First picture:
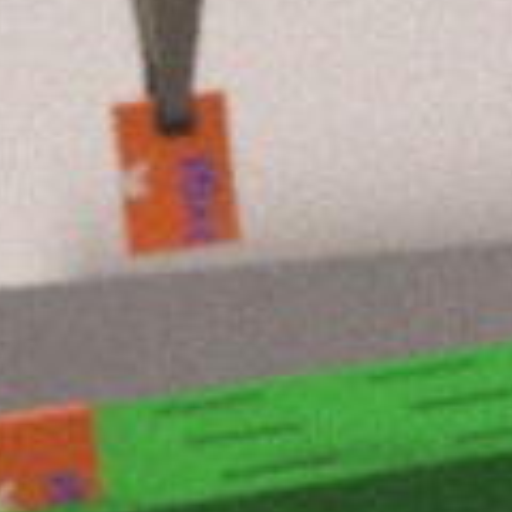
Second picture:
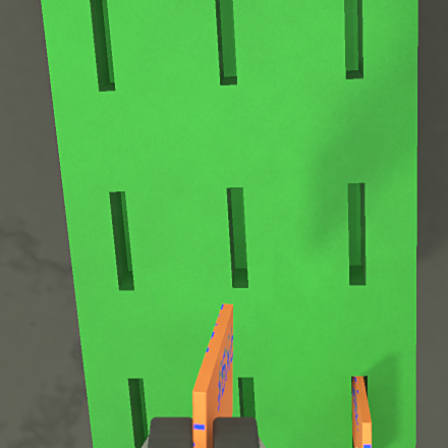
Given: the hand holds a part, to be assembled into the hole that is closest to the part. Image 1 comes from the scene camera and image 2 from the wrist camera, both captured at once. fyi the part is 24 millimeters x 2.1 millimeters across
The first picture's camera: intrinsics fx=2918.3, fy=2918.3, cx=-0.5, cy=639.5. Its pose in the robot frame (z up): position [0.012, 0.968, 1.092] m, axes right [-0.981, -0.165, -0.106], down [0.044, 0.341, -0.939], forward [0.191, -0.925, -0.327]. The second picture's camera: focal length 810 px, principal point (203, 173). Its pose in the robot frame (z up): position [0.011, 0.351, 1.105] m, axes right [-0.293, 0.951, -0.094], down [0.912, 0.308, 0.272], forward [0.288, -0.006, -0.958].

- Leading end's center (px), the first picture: (184, 249)
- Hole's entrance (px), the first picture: (244, 434)
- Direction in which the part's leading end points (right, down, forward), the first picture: [0.12, 0.96, 0.26]
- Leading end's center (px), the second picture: (227, 360)
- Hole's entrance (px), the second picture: (237, 238)
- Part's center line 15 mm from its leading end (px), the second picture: (215, 401)
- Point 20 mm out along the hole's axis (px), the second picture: (232, 270)
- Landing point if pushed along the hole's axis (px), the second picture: (238, 275)
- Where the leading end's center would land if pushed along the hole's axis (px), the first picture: (200, 441)
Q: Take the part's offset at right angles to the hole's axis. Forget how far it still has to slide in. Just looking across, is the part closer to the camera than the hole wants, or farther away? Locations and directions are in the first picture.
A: closer
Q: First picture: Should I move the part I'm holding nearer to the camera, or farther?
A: I should move it farther.
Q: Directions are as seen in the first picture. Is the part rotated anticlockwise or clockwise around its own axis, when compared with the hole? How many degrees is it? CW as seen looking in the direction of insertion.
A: Clockwise, 4°
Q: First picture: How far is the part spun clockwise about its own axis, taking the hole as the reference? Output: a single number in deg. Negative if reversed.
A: 4
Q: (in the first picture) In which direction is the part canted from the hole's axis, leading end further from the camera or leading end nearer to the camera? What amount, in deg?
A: Nearer, 4°
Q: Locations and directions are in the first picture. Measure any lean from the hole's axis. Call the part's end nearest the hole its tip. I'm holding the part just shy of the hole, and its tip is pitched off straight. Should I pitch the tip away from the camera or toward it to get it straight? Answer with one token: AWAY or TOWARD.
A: AWAY
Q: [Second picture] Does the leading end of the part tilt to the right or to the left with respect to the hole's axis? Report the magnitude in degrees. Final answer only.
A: Right, 4°
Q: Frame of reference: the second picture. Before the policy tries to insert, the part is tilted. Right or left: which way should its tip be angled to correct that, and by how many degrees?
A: Left, 4 degrees
